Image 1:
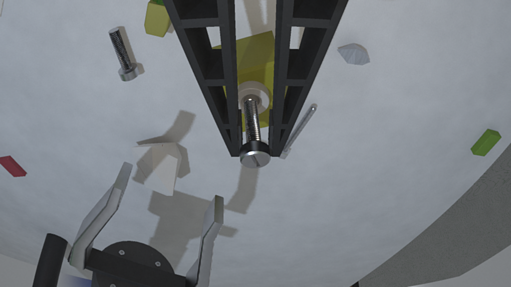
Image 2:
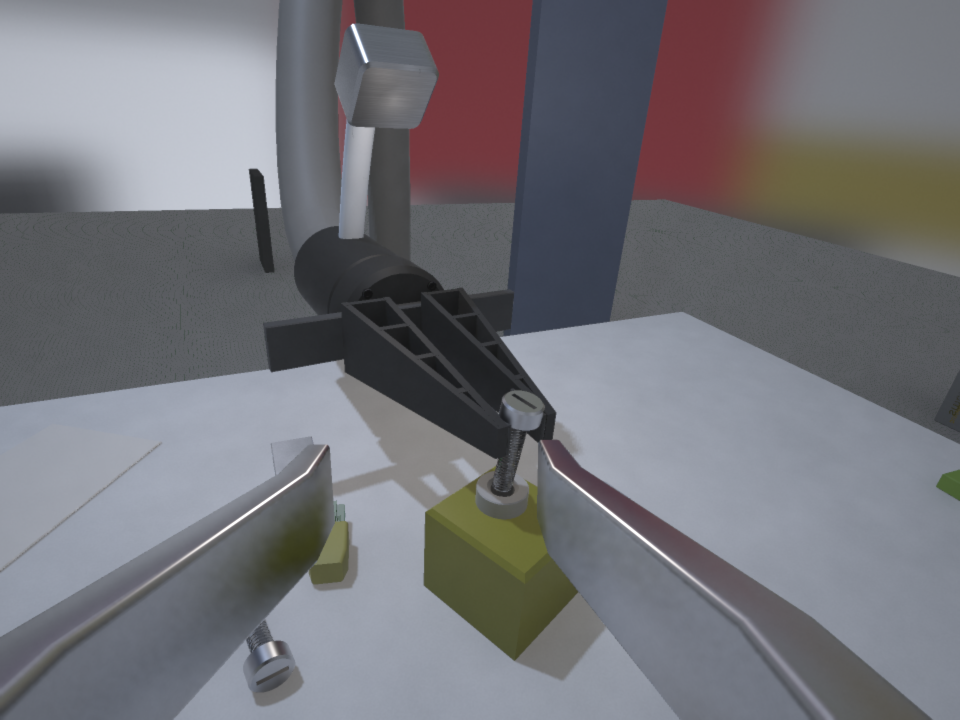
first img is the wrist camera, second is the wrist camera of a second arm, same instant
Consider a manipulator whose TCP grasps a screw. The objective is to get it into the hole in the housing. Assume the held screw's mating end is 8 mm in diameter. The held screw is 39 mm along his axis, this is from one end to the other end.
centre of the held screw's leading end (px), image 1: [250, 103]
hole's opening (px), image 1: [251, 102]
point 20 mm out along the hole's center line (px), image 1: [251, 127]
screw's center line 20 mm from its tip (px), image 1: [252, 130]
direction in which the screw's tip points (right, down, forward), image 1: [-0.07, -0.81, 0.58]
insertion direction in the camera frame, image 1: [0.00, -0.74, 0.67]
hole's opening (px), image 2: [502, 486]
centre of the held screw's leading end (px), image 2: [501, 485]
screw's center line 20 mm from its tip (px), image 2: [512, 444]
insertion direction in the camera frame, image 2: [-0.07, 0.89, 0.45]
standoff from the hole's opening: 0.6 mm
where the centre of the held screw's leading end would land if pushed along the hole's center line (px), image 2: [501, 486]
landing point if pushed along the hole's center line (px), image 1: [250, 102]
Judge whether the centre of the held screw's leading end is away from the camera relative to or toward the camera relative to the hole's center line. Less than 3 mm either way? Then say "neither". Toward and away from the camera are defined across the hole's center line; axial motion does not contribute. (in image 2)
neither
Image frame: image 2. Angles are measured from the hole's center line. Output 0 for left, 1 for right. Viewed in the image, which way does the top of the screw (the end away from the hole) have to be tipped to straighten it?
0
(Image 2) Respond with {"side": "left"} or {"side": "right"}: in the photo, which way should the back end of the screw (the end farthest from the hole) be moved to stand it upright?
{"side": "left"}
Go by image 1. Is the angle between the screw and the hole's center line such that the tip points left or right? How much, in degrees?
4° left
